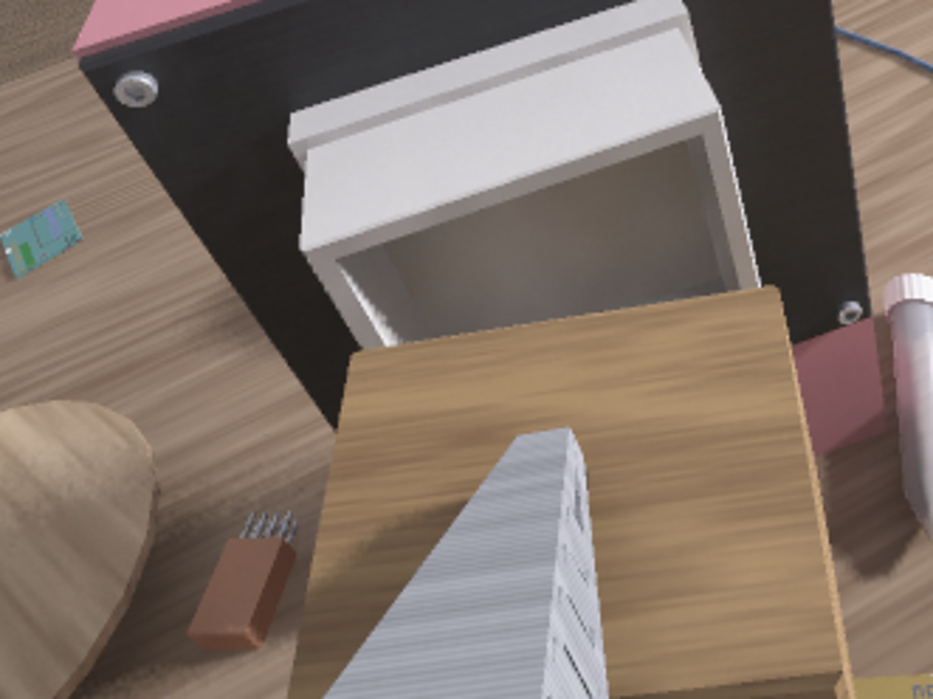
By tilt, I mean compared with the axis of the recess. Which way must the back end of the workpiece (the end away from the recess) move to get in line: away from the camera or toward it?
Toward it

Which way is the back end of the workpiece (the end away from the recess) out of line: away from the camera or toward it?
Away from the camera

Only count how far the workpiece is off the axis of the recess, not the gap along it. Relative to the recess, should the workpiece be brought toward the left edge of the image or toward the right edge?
It should be brought toward the left edge.

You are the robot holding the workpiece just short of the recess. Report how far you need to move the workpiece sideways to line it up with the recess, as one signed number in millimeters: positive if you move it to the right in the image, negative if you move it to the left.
-2.0 mm

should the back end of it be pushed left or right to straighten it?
right

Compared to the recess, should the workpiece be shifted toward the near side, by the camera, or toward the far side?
Toward the far side, 4.6 mm.

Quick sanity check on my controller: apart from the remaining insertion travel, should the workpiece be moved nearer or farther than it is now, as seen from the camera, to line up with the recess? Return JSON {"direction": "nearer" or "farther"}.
{"direction": "farther"}
